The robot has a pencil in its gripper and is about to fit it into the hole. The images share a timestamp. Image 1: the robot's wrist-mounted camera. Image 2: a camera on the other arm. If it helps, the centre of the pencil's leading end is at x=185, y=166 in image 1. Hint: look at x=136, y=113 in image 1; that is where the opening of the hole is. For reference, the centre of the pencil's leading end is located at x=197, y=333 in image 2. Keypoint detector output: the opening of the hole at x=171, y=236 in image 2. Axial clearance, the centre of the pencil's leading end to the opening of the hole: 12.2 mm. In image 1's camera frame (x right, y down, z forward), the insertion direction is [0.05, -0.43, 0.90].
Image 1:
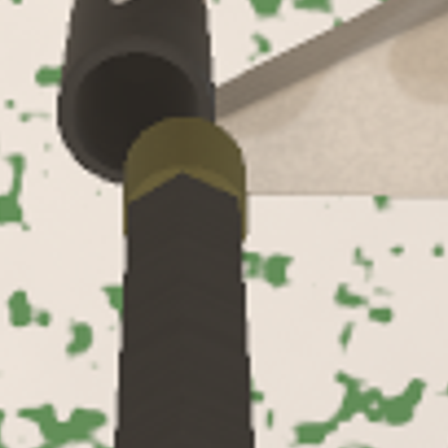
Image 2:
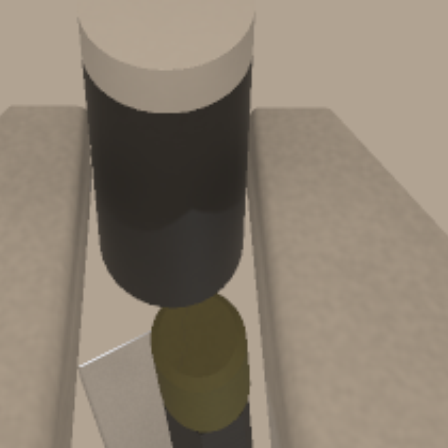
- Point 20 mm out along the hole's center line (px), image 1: x=133, y=189
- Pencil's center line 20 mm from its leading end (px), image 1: x=185, y=273
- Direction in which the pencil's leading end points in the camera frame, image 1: [0.06, -0.50, 0.86]
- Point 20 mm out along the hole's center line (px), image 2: x=173, y=336
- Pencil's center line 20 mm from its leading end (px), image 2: x=209, y=411
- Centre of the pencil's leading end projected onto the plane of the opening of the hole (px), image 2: x=197, y=271
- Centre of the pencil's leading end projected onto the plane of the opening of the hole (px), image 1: x=183, y=121
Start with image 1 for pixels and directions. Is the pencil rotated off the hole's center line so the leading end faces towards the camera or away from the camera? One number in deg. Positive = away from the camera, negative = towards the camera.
-5.0
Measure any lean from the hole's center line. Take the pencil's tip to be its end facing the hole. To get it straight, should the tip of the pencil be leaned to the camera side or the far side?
Lean it 5.0° to the far side.
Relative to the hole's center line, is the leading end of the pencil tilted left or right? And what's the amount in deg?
Right, 0.6 degrees
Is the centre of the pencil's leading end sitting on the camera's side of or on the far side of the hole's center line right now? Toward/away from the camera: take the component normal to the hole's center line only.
Far side
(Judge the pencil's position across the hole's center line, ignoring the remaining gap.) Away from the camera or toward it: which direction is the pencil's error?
Away from the camera.
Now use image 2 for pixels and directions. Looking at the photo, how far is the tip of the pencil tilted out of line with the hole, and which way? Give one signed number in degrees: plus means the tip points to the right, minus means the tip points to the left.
-4.2°
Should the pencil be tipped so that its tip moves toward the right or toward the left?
Its tip should move toward the right.
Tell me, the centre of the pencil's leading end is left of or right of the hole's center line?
Right
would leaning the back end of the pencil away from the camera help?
no
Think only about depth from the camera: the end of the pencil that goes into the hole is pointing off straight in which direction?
Toward the camera
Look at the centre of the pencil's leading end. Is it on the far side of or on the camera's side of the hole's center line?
Camera's side
